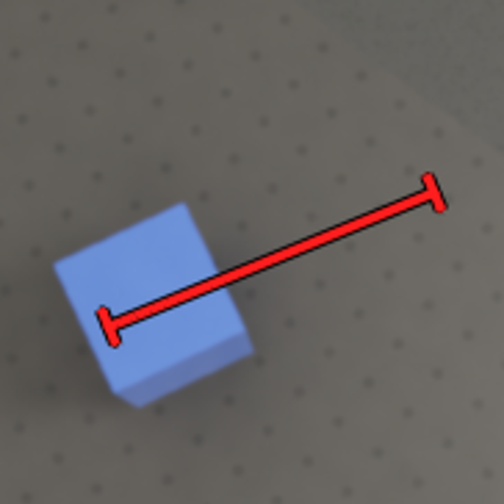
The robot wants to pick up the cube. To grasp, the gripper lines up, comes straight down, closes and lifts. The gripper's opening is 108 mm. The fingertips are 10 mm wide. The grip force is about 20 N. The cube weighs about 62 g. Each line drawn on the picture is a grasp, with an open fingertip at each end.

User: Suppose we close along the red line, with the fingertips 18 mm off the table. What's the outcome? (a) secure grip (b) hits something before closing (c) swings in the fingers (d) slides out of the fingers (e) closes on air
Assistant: b
